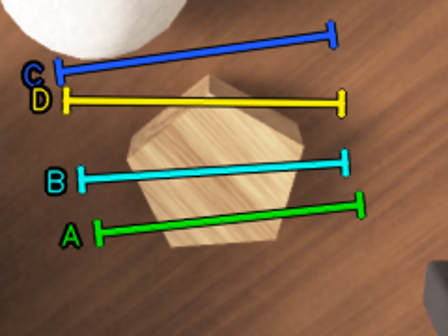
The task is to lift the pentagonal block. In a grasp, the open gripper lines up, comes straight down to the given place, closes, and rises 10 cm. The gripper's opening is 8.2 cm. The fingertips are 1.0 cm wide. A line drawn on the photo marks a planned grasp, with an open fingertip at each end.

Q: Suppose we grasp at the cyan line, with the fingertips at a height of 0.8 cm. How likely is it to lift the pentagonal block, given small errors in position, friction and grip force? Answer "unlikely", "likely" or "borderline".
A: likely
